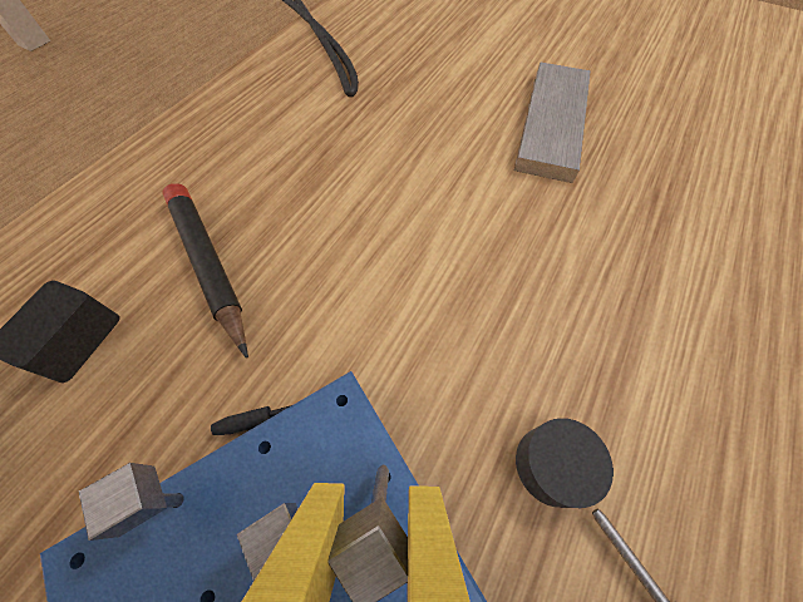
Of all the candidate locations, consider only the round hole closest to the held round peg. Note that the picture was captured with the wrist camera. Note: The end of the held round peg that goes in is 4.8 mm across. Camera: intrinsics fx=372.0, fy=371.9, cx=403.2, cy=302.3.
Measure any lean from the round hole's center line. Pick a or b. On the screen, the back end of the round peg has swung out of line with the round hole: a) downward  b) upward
a

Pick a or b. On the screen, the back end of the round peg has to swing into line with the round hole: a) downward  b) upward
b

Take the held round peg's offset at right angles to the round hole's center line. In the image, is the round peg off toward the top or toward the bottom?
Top
